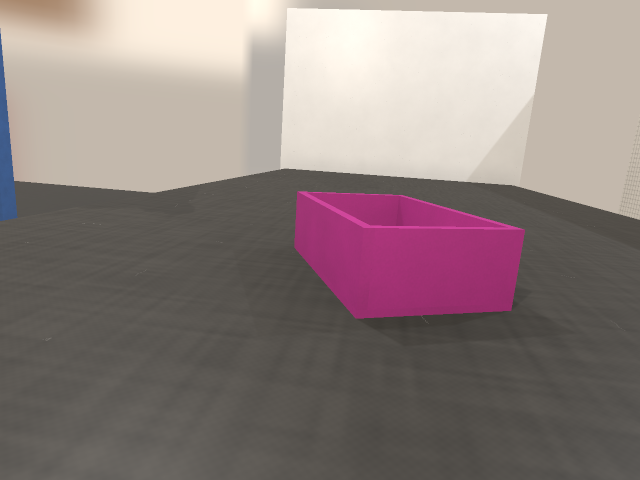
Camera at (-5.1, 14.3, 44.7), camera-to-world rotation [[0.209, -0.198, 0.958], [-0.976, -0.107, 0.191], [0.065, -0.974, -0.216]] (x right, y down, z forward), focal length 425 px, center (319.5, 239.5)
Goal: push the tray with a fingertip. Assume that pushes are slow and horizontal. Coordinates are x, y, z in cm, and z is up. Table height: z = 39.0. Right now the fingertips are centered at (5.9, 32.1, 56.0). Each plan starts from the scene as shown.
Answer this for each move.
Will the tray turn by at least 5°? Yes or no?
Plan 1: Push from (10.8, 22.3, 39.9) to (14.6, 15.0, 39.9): No
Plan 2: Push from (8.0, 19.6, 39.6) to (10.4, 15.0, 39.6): Yes
